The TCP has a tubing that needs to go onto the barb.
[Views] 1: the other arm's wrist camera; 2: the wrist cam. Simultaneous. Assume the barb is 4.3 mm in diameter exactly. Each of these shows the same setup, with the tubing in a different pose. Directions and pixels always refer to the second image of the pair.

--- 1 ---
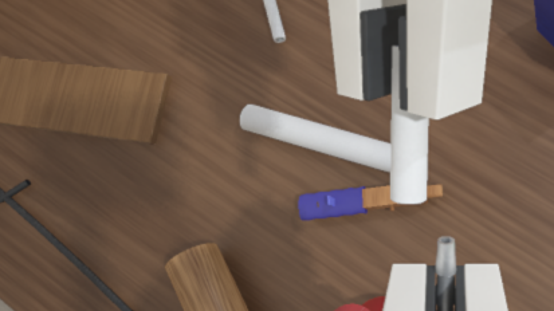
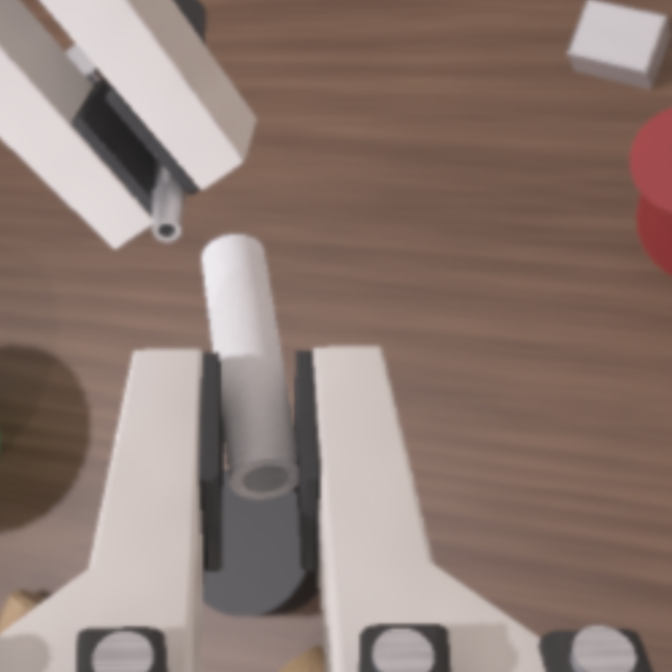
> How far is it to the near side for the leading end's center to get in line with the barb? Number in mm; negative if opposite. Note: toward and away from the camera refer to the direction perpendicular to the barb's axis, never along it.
-2.5
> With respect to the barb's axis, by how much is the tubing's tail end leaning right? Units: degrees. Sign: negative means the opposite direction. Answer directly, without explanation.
+6.8
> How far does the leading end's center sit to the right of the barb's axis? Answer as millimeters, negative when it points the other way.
+7.9
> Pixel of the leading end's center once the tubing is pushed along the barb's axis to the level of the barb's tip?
(233, 216)
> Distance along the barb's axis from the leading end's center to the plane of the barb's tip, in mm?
7.1 mm

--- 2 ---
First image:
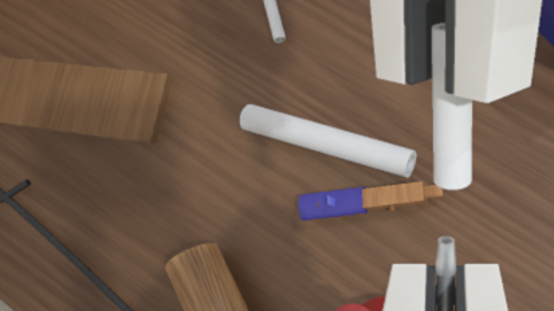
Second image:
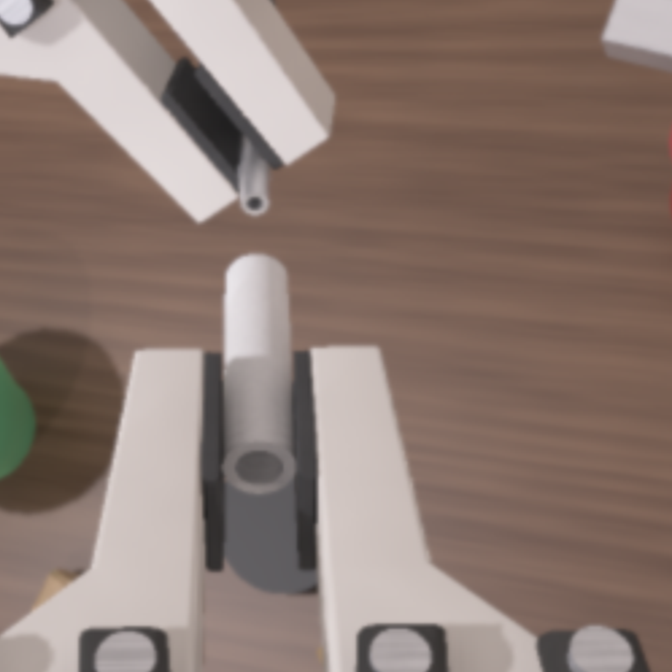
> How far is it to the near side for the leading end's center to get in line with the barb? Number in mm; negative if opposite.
+1.8
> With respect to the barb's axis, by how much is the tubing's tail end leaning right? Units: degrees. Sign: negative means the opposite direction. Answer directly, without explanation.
-0.1
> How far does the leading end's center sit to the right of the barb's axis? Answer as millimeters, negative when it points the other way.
+0.1
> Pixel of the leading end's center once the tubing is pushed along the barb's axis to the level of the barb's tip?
(255, 214)
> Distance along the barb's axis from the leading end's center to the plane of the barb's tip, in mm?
11.9 mm
